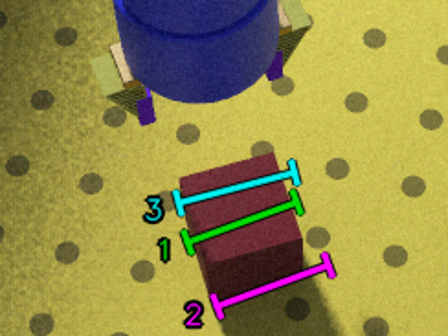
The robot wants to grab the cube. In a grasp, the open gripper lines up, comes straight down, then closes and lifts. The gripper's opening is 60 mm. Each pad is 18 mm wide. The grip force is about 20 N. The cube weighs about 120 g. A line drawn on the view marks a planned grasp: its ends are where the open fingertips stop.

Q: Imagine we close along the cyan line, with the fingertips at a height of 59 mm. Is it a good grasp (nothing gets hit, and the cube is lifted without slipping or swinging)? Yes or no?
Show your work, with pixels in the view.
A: Open fingertips: (178, 202) and (294, 172)
Way in: clear.
Between the pads: nothing. They close 8 mm short of it.
Answer: No
